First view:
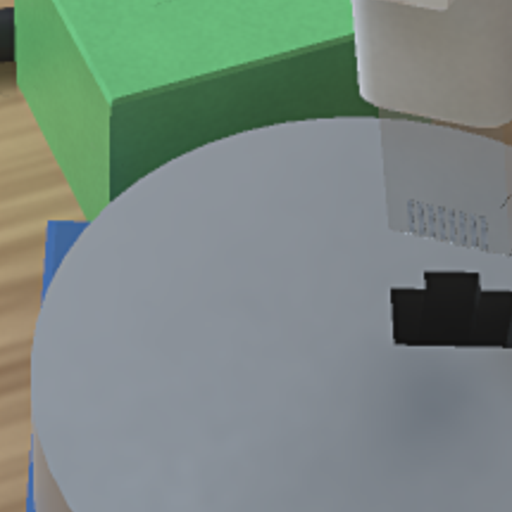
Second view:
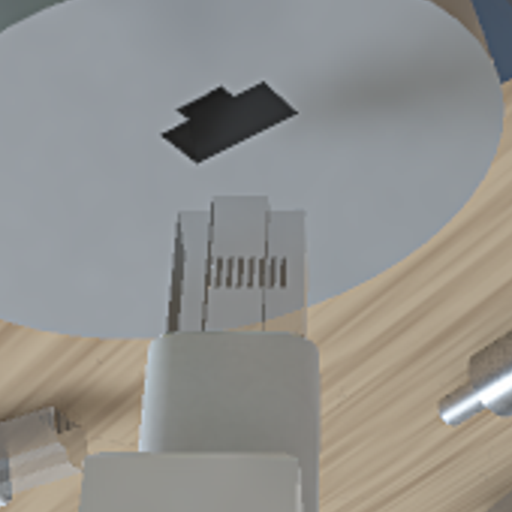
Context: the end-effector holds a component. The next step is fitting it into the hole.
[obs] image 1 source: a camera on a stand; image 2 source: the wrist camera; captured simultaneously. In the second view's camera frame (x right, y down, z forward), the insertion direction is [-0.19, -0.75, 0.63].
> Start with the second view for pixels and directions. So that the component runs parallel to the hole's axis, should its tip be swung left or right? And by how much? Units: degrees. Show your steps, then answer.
Tip at [244, 231]
20 mm back along its center line: [233, 416]
If it were straight, that would be at [286, 424]
The difference has a component of 49.4 px left
At about 11.83 px/mm, that's 49.4 / 11.83 = 4.2 mm
Its tail end leans asin(4.2 / 20) = 12° that way, so its tip points right
=> Left, 12°
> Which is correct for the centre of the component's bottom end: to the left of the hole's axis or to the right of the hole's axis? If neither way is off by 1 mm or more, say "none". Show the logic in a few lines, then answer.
Tip at [244, 231], hole at [229, 124]
Gap along the axis ≈ 12.5 mm
Pushed straight in, it lands at [221, 124]
Its miss has a component of 7.6 px left
Scale that way ≈ 10.34 px/mm
Offset = 7.6 / 10.34 = 0.7 mm
=> none
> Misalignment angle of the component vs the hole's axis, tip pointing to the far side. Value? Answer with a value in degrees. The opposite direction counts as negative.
7
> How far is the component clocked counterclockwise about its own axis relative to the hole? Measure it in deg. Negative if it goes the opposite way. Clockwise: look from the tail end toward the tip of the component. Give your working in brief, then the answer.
Across its tip, its midline runs from [181, 231] to [307, 230]
Matched to the hole, that would run from [191, 249] to [299, 212]
So it's rolled about 28° clockwise
=> -28
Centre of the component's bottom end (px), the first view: [463, 223]
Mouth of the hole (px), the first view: [455, 317]
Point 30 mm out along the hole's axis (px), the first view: [492, 90]
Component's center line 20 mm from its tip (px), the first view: [451, 35]
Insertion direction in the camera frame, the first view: [-0.03, 0.74, 0.68]
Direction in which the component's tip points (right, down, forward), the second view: [0.04, -0.70, 0.72]
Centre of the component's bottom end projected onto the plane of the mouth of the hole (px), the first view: [449, 313]
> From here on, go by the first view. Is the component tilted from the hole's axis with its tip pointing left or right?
Right
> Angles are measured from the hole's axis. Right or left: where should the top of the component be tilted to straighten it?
right
